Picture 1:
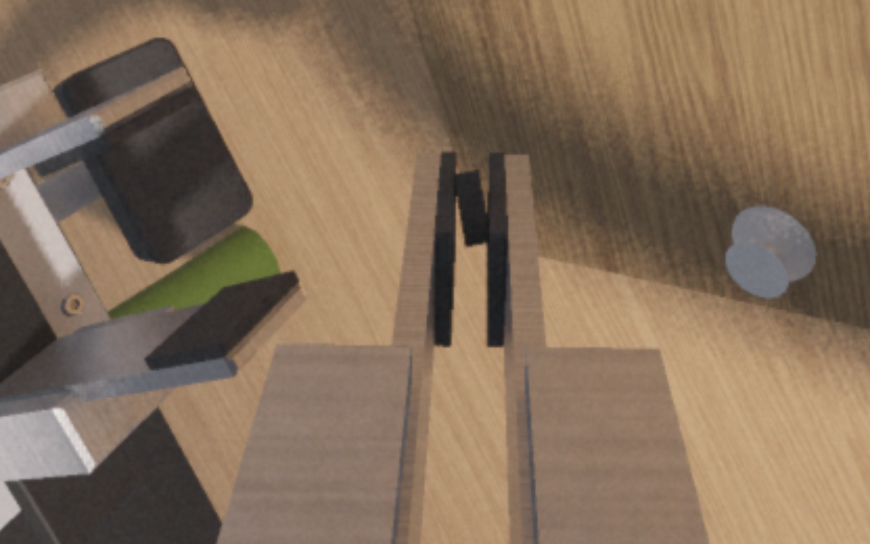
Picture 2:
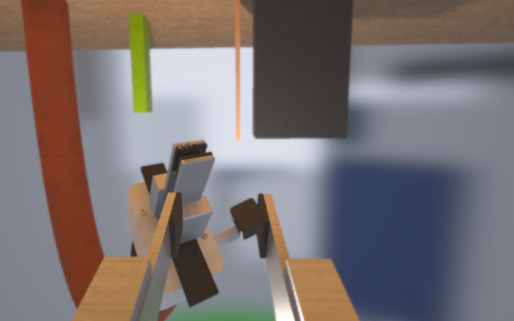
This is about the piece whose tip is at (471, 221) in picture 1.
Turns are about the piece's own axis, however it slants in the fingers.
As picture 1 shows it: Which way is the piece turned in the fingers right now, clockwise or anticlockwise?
anticlockwise
